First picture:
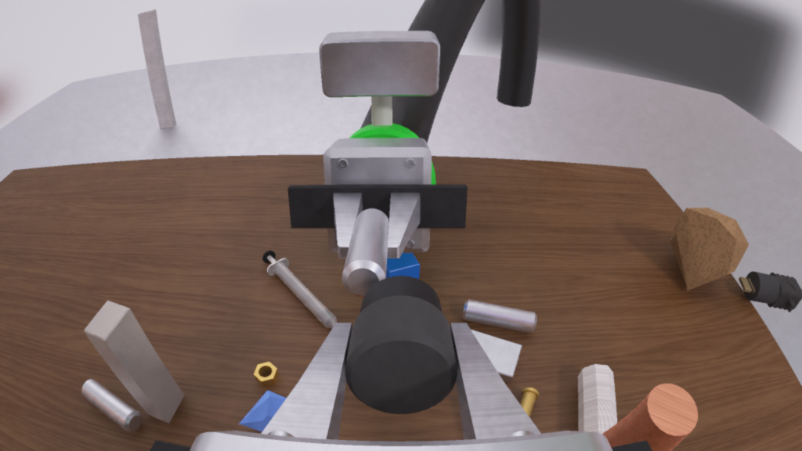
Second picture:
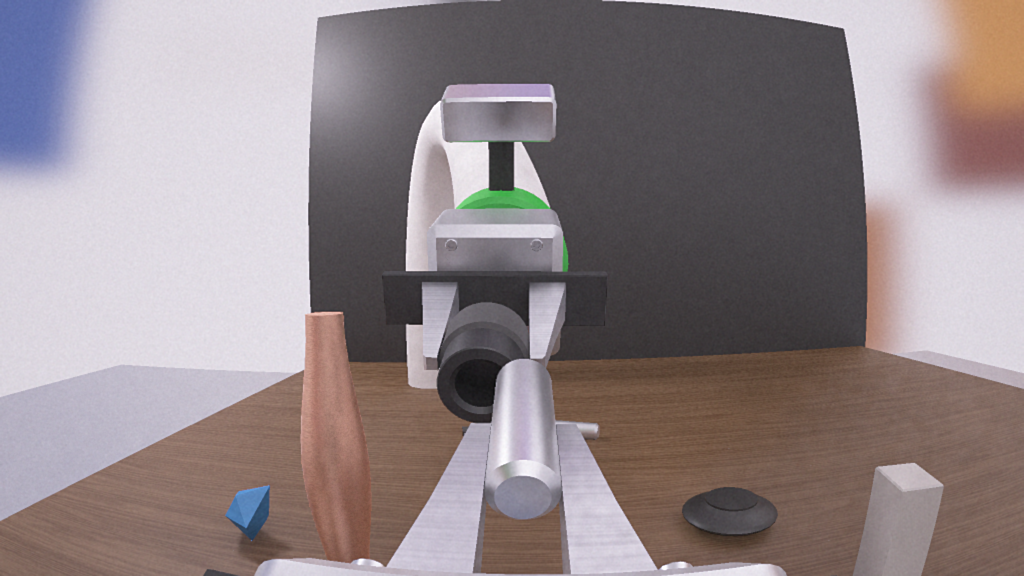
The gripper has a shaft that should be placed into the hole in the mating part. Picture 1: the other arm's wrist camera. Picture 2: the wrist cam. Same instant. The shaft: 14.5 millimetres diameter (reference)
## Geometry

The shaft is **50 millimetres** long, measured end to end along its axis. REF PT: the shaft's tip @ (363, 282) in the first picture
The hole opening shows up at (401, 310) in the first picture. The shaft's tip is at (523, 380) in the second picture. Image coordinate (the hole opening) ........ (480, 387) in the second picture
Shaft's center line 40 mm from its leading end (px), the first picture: (371, 231)
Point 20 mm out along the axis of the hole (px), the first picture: (401, 280)
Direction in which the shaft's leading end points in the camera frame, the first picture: [0.00, 0.40, -0.92]
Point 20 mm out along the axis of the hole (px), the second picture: (474, 426)
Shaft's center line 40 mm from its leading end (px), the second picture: (523, 468)
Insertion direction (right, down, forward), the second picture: [0.02, -0.33, 0.94]
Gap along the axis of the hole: 7.2 mm
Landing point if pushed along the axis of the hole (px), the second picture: (524, 368)
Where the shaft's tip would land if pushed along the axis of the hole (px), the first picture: (361, 293)
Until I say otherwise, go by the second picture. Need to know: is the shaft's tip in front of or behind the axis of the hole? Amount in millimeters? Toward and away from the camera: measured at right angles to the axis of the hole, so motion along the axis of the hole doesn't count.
In front, 7.3 mm
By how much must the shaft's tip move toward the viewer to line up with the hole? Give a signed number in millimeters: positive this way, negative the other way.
-7.3
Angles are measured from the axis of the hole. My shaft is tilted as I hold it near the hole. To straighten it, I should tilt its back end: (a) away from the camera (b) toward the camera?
a
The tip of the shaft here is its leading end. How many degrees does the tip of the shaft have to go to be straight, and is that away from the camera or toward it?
2.7°, toward the camera
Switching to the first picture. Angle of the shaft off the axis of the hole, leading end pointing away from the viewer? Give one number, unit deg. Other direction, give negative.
+2.7
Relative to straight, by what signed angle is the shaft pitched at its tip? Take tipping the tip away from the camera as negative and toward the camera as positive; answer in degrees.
-2.7°
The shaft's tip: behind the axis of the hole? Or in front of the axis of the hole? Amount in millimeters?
In front, 5.1 mm
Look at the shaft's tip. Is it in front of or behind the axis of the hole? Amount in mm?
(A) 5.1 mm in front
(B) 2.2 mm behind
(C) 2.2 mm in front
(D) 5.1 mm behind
A
